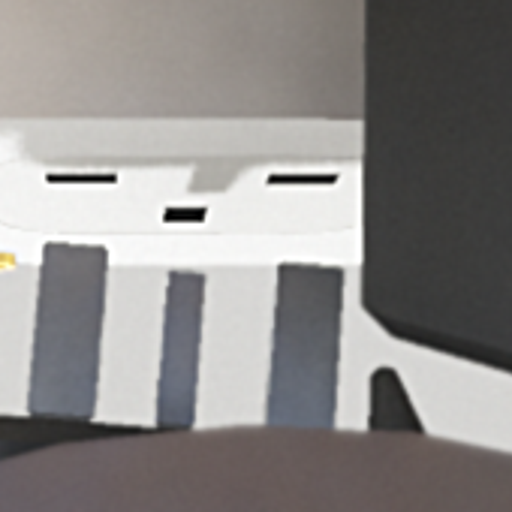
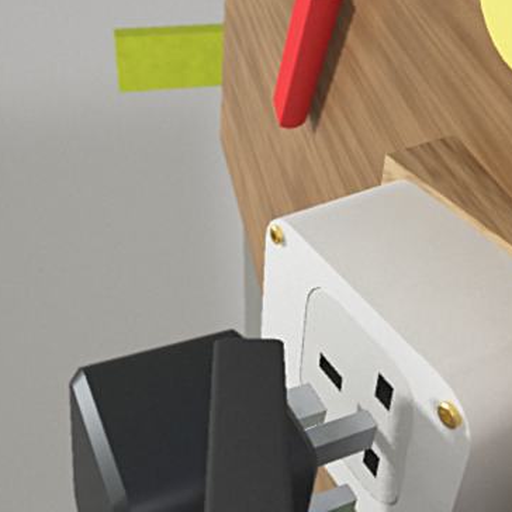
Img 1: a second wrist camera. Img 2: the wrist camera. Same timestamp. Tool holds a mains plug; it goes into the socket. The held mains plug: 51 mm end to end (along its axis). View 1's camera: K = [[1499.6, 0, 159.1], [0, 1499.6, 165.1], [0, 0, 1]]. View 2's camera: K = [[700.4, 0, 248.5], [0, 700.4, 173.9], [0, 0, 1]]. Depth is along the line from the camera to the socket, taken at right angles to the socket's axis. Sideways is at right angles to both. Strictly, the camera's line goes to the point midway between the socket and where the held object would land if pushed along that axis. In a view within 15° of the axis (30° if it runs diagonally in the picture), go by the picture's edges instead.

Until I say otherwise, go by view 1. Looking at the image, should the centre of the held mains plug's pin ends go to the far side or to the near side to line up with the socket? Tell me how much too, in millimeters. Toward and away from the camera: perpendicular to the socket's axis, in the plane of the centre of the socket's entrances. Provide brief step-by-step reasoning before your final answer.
View 1: tip at (188, 264), socket at (187, 199)
View 2: tip at (335, 428), socket at (350, 395)
Let g be the gap along the axis, d the offset away from view 1's camera, and s the offset to the right in view 1
s ≈ 0.0 mm
In view 1 it looks 6.5 mm out along the axis: 0.98 g + 0.22 d = 6.5
In view 2 it looks 4.7 mm across the axis (down is positive): -0.82 d + 0.57 s = 4.7
Solving: g = 7.9 mm, d = -5.7 mm
Answer: Far side, 5.7 mm
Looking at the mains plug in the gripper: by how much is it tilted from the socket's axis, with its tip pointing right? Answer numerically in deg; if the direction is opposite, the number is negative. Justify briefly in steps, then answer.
Tip at (188, 264)
10 mm back along its center line: (180, 364)
If it were straight, that would be at (189, 363)
The difference has a component of 8.7 px left
At about 10.08 px/mm, that's 8.7 / 10.08 = 0.9 mm
Its tail end leans asin(0.9 / 10) = 5° that way, so its tip points right
Answer: 5
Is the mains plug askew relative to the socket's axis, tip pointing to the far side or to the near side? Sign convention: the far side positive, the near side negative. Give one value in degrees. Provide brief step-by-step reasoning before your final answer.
If it were straight, the mains plug would be seen about 80° from end-on
It's seen about 84° from end-on
Its tail end leans 84 - 80 = 4° to the far side, so its tip points to the near side
Answer: -4
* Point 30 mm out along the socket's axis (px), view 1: (190, 490)
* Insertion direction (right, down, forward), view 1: [0.00, -0.97, 0.24]
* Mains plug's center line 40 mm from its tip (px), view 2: (152, 491)
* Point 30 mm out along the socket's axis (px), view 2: (229, 452)
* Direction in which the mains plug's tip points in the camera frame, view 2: [0.90, -0.14, 0.41]
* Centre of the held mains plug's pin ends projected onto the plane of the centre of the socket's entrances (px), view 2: (366, 413)
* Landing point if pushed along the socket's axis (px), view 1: (188, 187)
